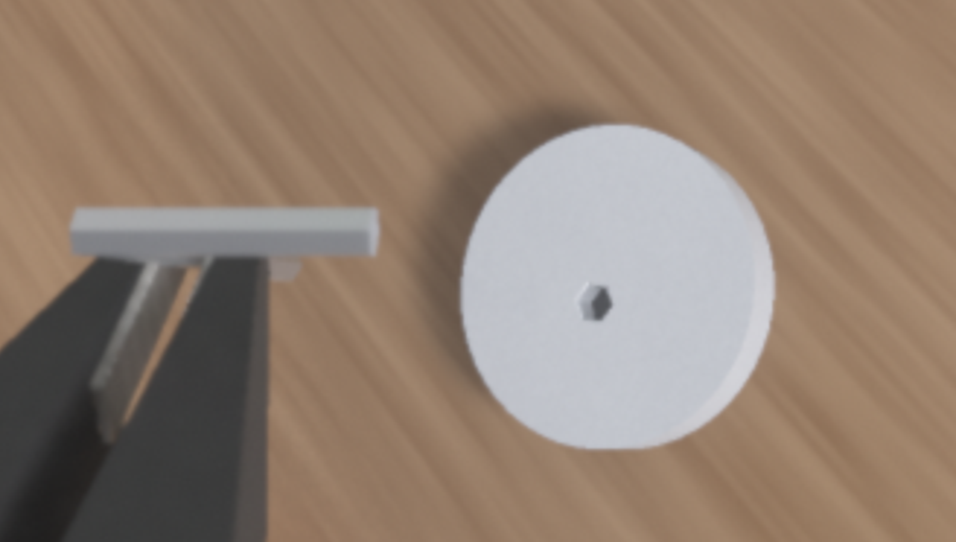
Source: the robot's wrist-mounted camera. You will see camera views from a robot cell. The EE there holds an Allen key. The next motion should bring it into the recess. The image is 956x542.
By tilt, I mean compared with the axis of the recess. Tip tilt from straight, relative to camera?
21° away from the camera.
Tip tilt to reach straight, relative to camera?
21° toward the camera.
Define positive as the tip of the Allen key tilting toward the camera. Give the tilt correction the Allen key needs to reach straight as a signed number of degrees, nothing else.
21
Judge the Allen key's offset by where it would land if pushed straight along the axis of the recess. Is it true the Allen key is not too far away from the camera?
No
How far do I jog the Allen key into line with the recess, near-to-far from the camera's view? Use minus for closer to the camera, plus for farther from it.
-15 mm
